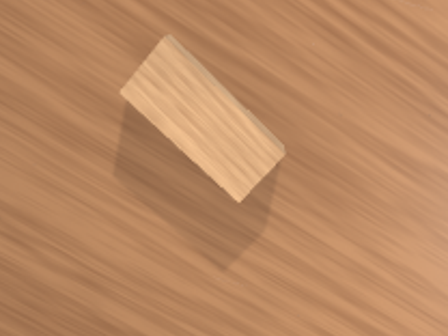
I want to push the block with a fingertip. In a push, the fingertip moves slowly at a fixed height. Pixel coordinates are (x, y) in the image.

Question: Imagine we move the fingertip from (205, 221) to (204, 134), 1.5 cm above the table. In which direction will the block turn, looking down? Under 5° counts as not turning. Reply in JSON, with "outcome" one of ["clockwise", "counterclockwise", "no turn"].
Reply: {"outcome": "counterclockwise"}
